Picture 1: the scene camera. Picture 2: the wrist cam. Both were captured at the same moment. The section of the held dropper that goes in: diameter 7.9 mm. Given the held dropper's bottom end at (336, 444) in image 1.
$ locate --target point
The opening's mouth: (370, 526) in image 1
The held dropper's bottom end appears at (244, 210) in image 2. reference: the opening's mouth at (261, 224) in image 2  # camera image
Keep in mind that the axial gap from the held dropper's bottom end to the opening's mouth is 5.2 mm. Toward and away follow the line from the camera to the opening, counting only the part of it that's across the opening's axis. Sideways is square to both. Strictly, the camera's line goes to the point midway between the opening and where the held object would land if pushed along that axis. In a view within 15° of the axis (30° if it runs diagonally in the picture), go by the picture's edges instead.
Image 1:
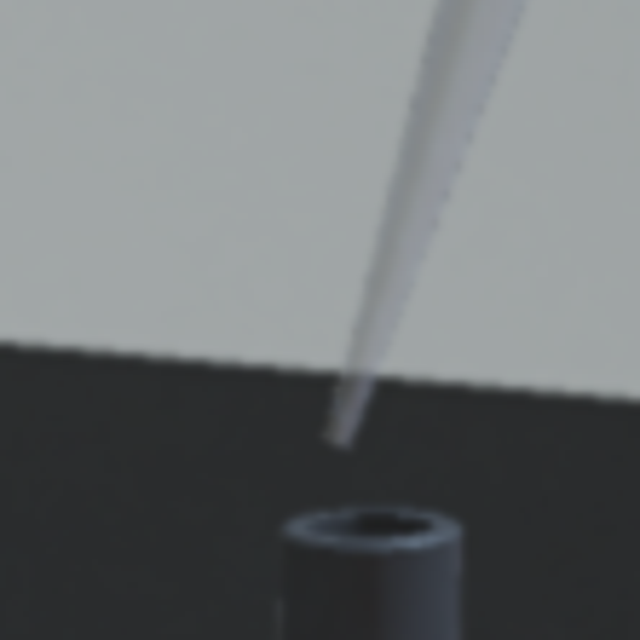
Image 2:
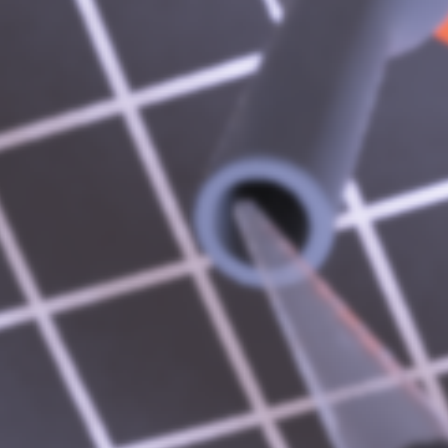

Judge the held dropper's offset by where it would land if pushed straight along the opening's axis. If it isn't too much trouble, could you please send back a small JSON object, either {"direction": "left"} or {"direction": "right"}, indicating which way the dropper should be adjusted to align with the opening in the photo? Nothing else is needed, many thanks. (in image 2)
{"direction": "right"}

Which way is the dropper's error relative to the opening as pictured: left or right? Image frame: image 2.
Left

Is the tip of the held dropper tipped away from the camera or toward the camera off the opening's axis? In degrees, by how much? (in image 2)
Away, 11°

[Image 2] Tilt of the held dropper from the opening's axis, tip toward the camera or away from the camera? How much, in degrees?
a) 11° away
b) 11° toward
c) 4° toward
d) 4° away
a

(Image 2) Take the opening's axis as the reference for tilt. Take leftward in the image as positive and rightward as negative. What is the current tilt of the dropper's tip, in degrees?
19°

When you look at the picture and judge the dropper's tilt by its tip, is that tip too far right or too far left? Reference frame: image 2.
The tip is too far left.

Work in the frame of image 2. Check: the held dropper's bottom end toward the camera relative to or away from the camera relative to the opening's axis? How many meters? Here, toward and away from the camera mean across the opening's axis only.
Toward, 0.0031 m

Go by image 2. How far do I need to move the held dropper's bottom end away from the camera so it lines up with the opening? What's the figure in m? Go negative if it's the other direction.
0.0031

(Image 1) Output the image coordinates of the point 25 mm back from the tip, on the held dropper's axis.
(454, 82)

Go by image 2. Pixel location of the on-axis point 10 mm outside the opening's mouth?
(242, 276)

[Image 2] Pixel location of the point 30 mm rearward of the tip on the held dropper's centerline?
(344, 367)

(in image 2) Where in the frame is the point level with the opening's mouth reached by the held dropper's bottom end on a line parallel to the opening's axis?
(255, 184)

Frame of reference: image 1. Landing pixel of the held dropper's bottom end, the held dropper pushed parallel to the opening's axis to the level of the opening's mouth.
(334, 519)

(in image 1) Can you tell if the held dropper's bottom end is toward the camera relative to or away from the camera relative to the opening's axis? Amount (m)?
Away, 0.0026 m

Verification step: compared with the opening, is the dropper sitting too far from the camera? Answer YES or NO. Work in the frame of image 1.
YES
